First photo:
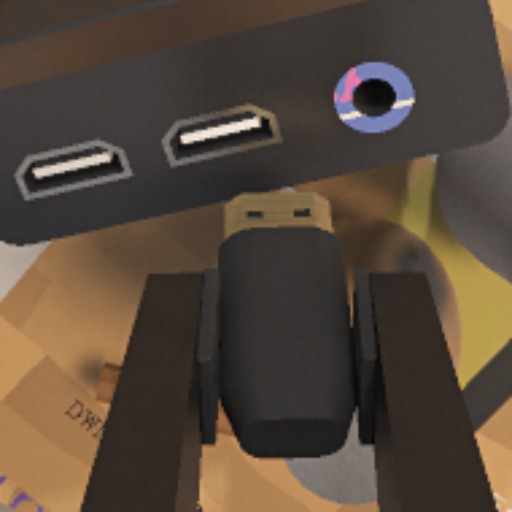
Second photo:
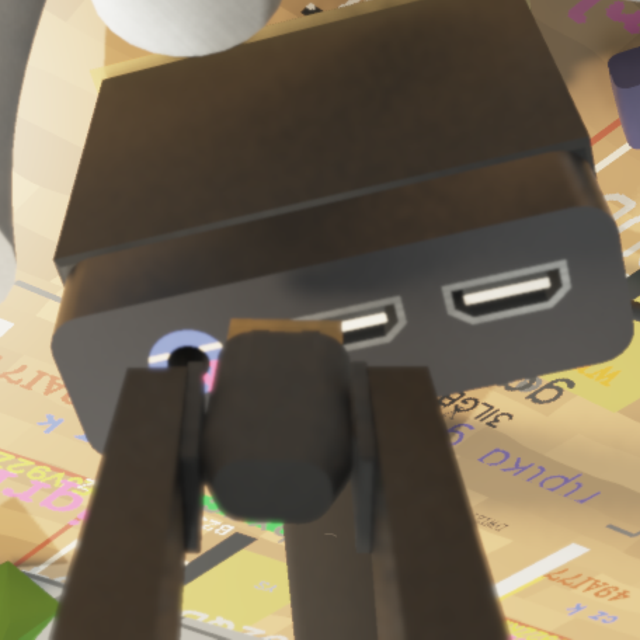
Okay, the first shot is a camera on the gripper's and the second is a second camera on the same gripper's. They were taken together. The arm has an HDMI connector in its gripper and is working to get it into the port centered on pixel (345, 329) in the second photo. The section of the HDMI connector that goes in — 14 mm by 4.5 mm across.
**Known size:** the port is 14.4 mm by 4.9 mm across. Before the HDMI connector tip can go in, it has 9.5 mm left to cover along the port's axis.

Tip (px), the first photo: (276, 204)
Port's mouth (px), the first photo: (219, 133)
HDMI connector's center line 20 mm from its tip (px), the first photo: (284, 315)
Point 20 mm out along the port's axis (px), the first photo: (212, 212)
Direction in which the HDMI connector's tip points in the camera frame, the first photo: [-0.03, -0.63, 0.77]
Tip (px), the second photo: (286, 335)
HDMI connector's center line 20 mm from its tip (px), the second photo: (280, 407)
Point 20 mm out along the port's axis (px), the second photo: (353, 421)
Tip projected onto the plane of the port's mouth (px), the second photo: (286, 294)
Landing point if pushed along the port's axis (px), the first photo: (277, 168)
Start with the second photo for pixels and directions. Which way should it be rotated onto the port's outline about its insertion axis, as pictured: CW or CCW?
CCW
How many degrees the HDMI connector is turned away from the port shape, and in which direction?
14.3° clockwise
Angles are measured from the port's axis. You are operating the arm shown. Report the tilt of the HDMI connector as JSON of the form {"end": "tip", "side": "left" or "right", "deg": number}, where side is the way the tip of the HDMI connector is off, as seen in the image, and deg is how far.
{"end": "tip", "side": "right", "deg": 2.2}
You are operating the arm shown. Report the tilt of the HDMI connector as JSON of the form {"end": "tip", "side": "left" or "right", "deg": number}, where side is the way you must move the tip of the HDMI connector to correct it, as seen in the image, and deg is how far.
{"end": "tip", "side": "left", "deg": 2.2}
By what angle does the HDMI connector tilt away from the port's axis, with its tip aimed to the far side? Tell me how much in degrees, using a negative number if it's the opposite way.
10.3
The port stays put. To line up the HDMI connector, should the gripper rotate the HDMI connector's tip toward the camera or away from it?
Rotate the tip 10.3° toward the camera.
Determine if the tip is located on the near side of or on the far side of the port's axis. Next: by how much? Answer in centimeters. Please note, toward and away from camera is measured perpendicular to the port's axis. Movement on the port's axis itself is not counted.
Near side, 0.6 cm
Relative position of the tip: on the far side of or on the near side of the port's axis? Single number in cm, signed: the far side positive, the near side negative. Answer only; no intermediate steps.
-0.6
